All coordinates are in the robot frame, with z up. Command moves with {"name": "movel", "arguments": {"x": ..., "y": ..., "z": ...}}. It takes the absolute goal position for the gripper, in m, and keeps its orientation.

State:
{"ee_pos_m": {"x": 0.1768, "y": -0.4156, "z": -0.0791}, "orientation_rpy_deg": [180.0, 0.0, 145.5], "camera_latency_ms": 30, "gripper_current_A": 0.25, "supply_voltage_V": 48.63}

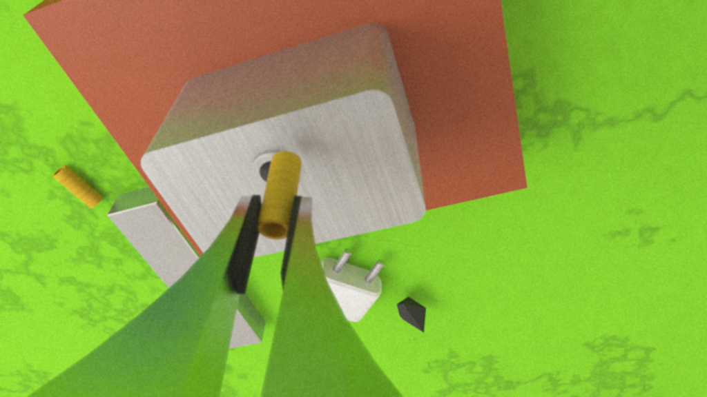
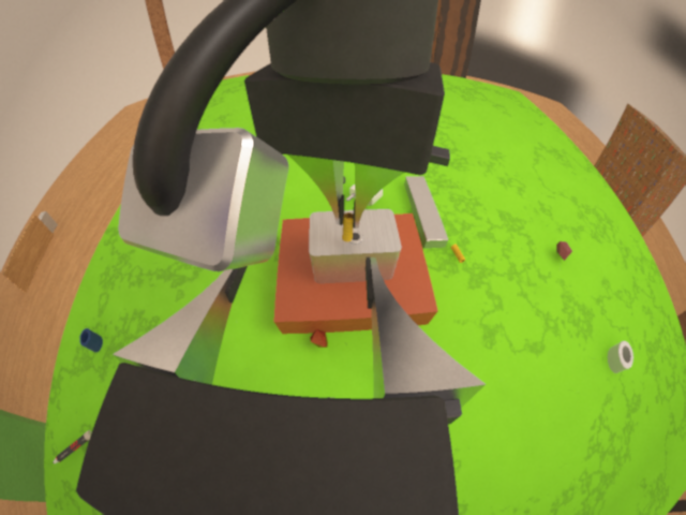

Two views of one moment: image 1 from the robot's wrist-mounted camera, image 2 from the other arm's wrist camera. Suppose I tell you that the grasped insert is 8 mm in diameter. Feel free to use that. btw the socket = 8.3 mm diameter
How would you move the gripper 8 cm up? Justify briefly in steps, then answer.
Now at {"x": 0.1768, "y": -0.4156, "z": -0.0791}
Move by {"x": 0.0000, "y": 0.0000, "z": 0.0800}
x: 0.1768 + 0.0000 = 0.1768
y: -0.4156 + 0.0000 = -0.4156
z: -0.0791 + 0.0800 = 0.0009
Final answer: {"name": "movel", "arguments": {"x": 0.1768, "y": -0.4156, "z": 0.0009}}
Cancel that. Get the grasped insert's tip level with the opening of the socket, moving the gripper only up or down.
{"name": "movel", "arguments": {"x": 0.1768, "y": -0.4156, "z": -0.0843}}
